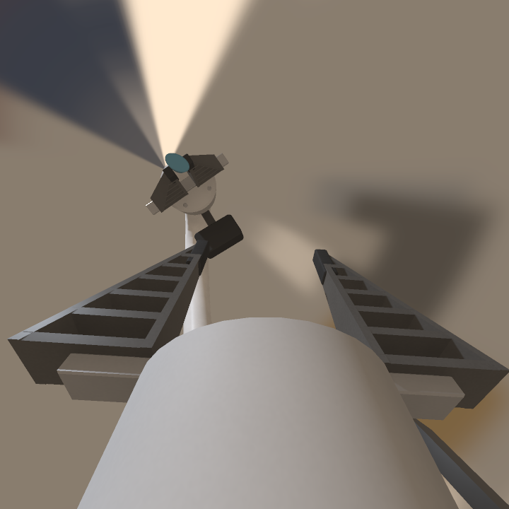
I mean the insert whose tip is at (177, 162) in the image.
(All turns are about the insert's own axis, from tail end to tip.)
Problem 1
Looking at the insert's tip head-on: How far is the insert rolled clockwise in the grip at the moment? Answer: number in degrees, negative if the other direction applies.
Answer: -29

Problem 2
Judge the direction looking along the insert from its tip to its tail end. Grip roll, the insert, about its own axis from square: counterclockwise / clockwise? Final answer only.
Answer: Counterclockwise

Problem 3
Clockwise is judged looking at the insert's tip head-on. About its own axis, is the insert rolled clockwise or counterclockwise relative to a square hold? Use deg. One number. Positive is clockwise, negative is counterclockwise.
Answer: -29

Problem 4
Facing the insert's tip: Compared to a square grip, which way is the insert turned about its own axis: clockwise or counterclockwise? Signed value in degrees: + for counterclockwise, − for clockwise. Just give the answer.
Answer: 29

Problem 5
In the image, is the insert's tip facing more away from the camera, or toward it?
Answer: Toward
